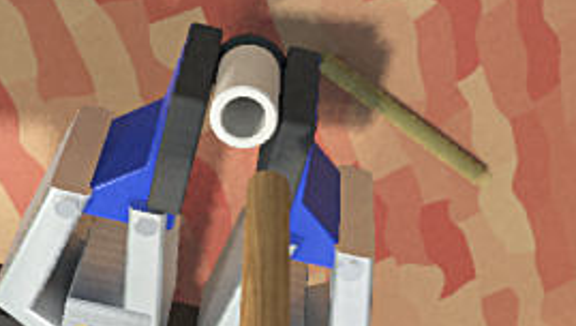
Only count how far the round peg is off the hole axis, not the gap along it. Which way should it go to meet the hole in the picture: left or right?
Left
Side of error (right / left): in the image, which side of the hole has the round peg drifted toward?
Right
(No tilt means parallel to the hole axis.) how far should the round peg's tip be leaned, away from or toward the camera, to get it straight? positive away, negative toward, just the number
+10°
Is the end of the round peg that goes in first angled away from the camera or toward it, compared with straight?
toward
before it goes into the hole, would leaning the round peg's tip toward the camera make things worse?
yes
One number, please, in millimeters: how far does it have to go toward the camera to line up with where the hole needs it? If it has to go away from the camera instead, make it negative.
+8.1 mm
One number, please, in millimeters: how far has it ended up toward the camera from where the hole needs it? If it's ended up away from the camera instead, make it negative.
-8.1 mm
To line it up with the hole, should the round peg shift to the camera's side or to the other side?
the camera's side
